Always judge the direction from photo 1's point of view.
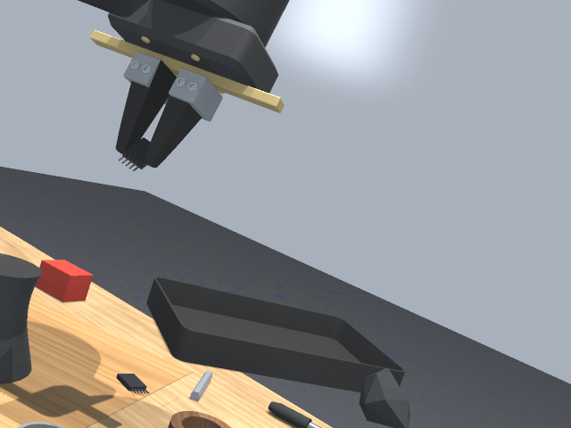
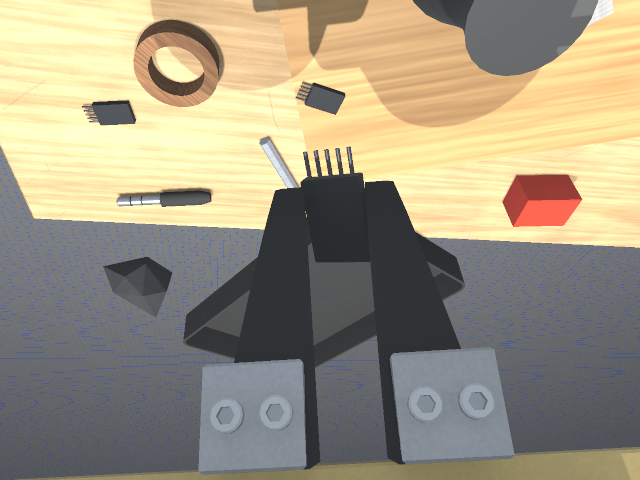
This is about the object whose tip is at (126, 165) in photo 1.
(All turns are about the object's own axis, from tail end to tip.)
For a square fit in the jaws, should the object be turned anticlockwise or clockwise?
Anticlockwise
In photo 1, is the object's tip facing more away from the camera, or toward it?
Toward
